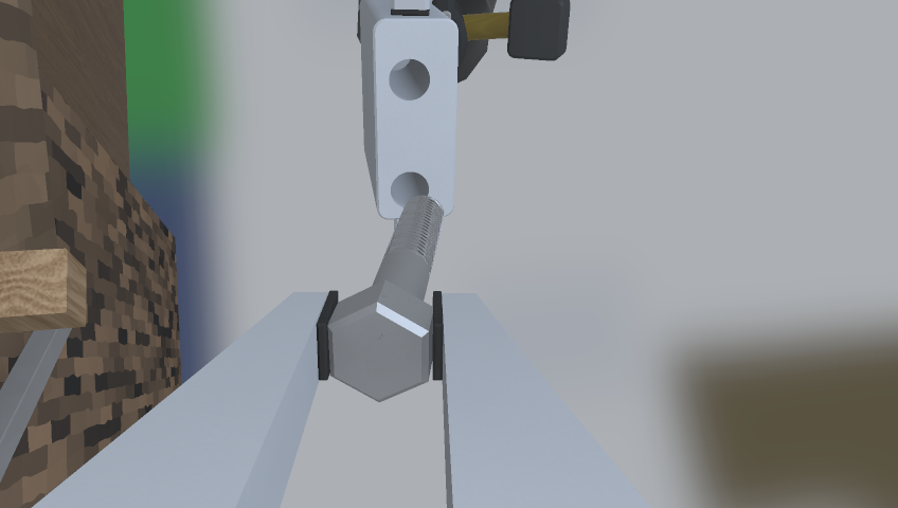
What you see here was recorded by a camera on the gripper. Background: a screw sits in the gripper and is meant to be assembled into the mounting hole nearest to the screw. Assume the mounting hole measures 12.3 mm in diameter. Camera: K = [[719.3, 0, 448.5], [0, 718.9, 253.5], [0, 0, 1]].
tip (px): [423, 214]
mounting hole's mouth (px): [409, 190]
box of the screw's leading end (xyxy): [403, 195, 443, 233]
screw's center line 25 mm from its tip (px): [412, 249]
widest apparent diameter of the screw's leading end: 41 px
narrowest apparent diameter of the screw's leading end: 38 px
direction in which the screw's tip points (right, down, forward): [0.08, -0.40, 0.91]
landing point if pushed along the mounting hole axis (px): [410, 179]

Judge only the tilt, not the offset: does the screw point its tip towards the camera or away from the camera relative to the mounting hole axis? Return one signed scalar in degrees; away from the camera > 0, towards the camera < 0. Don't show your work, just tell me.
6

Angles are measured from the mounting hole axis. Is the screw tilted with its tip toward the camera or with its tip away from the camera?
It's tilted 6° with its tip away from the camera.

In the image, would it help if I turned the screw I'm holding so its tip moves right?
No

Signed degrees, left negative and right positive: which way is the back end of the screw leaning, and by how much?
-13°

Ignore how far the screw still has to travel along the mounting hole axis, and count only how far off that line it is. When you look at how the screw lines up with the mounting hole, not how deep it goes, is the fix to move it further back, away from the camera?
Yes
